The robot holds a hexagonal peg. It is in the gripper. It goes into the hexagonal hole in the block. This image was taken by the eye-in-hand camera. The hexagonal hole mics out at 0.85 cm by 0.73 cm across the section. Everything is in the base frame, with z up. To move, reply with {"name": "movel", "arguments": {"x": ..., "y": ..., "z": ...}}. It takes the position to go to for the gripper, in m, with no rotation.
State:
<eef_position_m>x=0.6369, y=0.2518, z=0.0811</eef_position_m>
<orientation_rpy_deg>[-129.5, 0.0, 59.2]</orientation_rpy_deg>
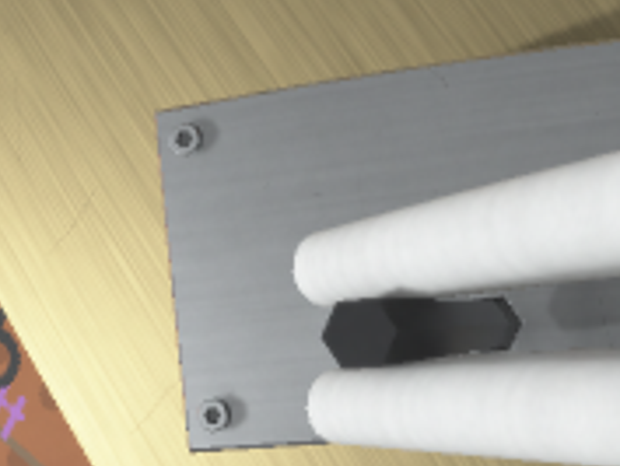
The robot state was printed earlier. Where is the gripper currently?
x=0.6369, y=0.2518, z=0.0811
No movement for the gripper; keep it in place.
{"name": "movel", "arguments": {"x": 0.6369, "y": 0.2518, "z": 0.0811}}
